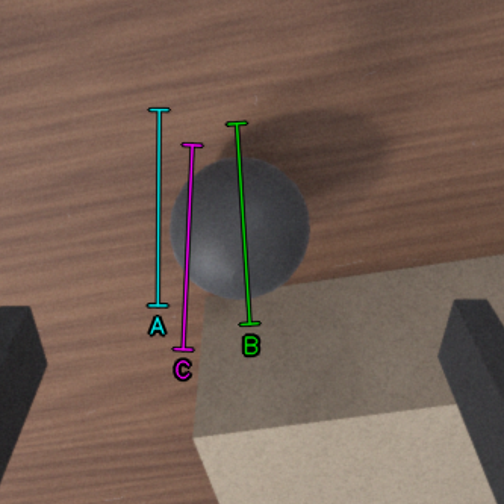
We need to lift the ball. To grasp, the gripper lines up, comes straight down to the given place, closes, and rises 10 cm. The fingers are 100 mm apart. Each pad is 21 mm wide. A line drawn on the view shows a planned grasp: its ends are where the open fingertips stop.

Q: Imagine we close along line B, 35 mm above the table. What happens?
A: It's held firmly, and lifts cleanly.
